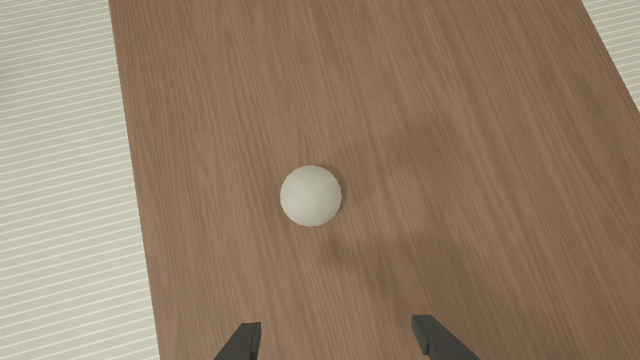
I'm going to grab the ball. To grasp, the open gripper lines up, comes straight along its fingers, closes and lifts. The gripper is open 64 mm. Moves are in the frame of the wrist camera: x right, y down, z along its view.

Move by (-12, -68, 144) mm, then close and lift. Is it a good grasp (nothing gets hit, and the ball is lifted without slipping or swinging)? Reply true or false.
false
